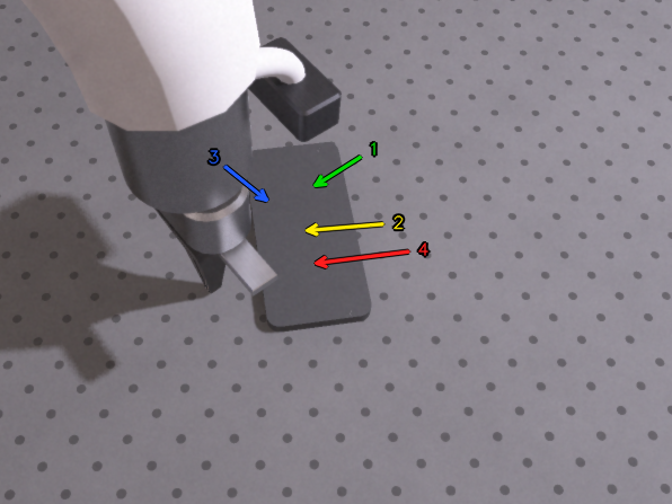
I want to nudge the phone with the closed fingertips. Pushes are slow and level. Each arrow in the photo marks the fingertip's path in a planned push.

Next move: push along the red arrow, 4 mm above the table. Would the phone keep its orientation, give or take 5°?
No
